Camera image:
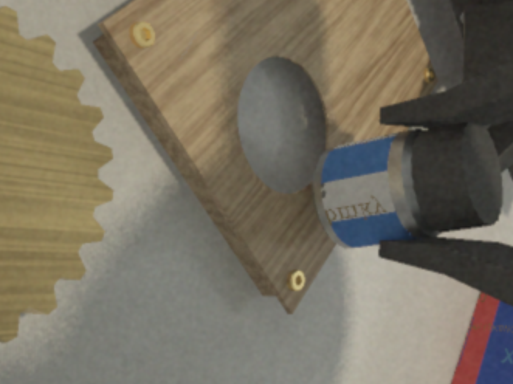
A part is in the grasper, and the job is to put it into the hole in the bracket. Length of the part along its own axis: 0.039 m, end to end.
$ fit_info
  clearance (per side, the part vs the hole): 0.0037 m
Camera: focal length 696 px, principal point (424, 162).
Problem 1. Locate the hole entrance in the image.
(289, 124)

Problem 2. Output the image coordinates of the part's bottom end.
(337, 198)

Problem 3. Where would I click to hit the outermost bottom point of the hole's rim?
(295, 193)

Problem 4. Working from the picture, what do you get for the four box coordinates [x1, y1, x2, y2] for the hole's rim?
[240, 56, 331, 193]

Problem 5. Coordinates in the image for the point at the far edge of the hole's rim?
(330, 124)

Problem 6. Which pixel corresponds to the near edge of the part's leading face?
(313, 202)

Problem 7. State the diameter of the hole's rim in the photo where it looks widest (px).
138

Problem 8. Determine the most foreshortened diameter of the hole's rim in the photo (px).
89

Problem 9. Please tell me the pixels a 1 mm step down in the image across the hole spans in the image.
4.2

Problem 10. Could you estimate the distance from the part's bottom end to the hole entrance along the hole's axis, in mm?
5.5

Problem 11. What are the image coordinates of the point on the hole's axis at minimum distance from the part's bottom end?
(307, 122)

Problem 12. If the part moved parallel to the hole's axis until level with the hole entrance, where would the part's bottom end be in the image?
(319, 199)

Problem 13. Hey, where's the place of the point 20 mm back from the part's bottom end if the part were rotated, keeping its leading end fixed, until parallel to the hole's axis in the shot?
(407, 194)

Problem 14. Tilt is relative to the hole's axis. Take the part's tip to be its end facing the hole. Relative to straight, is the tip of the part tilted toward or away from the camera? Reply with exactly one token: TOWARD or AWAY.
TOWARD

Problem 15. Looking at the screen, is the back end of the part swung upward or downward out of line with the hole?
upward

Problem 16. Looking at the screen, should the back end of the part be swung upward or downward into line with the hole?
downward

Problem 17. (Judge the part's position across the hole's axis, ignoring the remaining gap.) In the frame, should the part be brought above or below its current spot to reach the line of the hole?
Above

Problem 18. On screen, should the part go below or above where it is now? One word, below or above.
above

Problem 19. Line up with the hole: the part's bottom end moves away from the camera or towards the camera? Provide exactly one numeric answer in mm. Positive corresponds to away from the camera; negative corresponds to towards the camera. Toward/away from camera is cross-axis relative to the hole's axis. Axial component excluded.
-9.1

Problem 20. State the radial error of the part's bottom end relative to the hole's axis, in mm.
20.8
